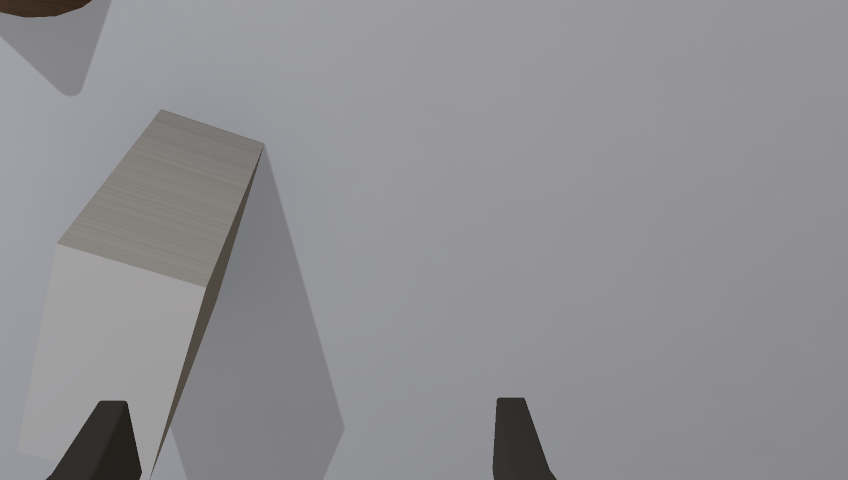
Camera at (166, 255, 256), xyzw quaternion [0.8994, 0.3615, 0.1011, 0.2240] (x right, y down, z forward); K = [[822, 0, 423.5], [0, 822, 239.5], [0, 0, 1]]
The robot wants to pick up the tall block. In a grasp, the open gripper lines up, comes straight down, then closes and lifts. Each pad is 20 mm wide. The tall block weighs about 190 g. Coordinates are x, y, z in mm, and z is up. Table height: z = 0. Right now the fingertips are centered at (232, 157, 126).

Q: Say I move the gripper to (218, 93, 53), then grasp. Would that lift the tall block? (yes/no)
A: yes
